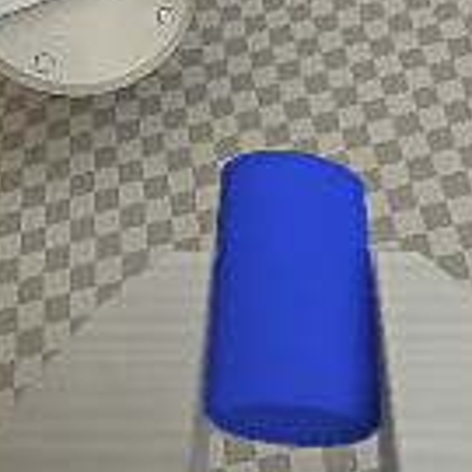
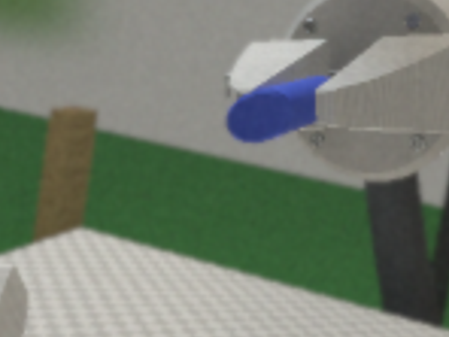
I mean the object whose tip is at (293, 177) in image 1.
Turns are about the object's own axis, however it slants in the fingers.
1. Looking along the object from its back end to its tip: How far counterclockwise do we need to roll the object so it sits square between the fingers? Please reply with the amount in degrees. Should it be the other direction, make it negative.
18
